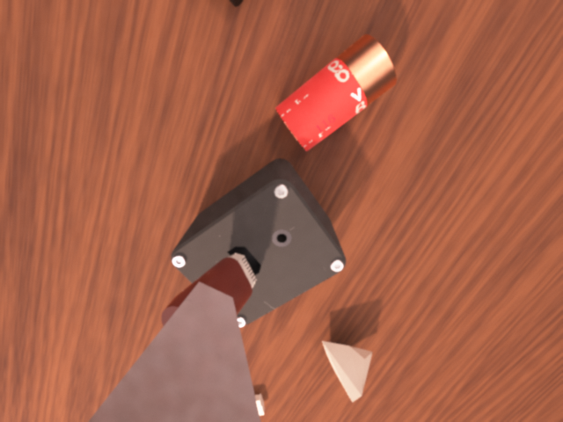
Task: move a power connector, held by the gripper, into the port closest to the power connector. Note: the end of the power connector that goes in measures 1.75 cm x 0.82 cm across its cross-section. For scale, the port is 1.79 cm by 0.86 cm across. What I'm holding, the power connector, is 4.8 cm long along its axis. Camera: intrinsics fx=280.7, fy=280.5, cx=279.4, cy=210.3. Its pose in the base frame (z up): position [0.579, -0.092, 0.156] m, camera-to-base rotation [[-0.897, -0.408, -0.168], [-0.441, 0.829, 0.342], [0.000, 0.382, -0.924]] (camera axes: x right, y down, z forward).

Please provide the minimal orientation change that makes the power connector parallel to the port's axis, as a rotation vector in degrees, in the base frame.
[-3, -18, 0]
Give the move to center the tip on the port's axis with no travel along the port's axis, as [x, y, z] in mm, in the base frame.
[0.1, -2.2, 0.0]
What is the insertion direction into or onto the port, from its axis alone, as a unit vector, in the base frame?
[0.00, 0.00, -1.00]
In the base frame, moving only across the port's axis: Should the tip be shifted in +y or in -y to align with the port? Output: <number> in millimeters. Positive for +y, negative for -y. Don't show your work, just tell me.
-2.2
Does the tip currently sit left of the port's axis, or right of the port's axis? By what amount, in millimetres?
left, 0.5 mm
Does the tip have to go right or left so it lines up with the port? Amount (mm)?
right, 0.5 mm
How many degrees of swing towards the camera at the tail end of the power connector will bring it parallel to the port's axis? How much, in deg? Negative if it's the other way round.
-8
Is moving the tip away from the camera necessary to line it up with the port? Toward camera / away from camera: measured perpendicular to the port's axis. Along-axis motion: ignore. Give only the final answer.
no
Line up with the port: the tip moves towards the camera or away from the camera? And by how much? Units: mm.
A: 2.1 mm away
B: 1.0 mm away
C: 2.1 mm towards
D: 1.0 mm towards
C
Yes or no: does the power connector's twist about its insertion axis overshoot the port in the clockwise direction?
Yes
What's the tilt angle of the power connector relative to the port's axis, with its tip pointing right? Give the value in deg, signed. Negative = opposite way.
16
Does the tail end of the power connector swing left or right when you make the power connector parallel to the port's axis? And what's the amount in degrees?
right, 16°
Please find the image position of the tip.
[243, 270]
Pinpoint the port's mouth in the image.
[246, 260]
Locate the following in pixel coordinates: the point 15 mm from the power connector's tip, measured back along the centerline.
[229, 284]
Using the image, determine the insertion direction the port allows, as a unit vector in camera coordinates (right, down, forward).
[0.00, -0.38, 0.92]
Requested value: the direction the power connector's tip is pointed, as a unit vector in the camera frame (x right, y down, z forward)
[0.25, -0.19, 0.95]
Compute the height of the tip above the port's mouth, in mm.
5.0 mm
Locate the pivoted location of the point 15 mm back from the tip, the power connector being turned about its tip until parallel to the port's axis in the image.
[238, 291]
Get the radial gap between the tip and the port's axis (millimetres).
2.2 mm
